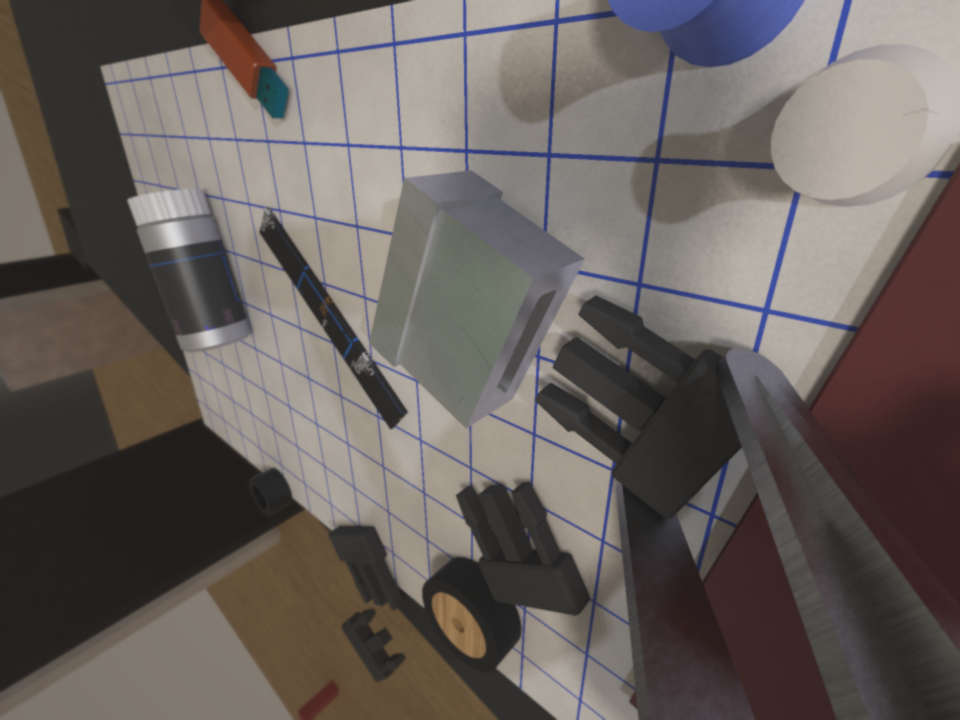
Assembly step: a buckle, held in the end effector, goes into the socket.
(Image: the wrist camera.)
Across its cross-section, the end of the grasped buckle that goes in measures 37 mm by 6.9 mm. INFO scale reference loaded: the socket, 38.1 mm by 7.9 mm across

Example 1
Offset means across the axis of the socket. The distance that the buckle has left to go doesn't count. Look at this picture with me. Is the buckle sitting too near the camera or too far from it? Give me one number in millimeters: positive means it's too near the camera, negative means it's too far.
+1.8 mm
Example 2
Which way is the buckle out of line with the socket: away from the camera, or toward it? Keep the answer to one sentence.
It is out of line toward the camera.
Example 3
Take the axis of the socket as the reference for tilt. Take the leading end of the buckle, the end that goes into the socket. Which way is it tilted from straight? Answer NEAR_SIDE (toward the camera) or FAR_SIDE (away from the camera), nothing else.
NEAR_SIDE
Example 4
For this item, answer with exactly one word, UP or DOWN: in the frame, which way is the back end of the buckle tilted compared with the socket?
UP
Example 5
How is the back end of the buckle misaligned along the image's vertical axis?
Tilted up
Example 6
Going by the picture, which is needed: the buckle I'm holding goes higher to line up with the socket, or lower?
lower
